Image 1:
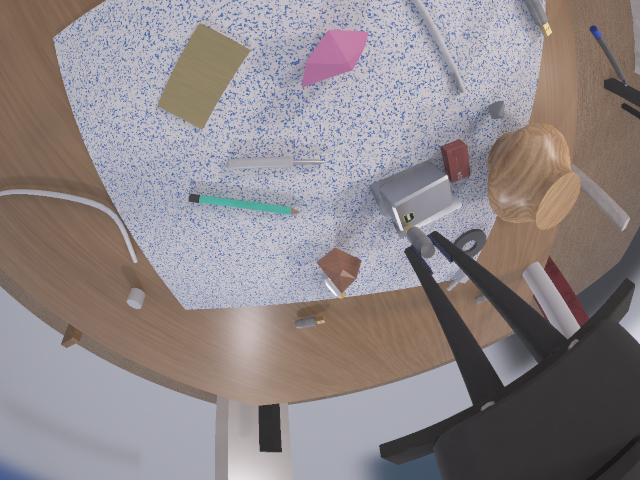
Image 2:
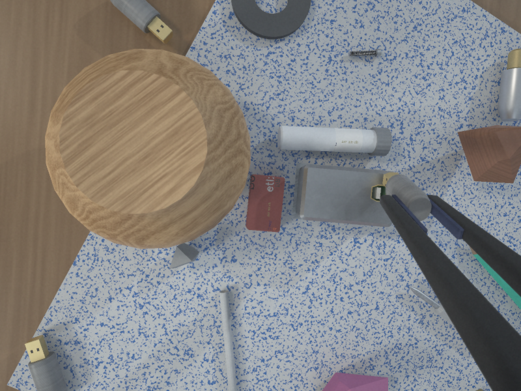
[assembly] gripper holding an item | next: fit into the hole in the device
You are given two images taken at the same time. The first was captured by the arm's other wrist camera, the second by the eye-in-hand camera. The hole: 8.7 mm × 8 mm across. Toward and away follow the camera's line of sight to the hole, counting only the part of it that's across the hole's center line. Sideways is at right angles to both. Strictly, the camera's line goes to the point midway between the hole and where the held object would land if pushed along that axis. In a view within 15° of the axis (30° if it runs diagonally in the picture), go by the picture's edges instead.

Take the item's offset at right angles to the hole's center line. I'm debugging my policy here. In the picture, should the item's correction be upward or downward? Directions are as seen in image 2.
Downward
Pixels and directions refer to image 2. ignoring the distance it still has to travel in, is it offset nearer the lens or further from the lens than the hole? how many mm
further from the lens, 4.5 mm
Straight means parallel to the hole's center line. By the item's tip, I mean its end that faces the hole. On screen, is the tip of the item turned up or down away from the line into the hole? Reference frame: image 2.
up
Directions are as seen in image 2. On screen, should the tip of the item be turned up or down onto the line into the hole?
down
